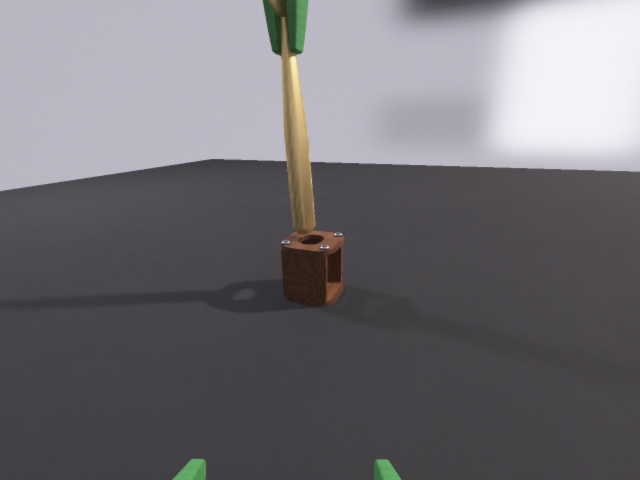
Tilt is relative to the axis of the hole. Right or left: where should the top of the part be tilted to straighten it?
right
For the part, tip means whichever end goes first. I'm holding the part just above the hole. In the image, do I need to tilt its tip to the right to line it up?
No
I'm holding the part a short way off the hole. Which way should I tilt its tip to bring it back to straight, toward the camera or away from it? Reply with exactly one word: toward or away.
away
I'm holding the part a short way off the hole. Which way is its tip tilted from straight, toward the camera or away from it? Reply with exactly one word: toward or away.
toward
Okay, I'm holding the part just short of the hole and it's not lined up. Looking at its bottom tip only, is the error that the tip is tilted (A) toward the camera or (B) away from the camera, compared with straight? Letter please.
A
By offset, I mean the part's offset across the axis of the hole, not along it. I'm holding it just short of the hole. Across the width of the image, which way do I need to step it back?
To the right.
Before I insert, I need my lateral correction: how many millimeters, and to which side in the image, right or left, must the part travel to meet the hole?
4.1 mm, right
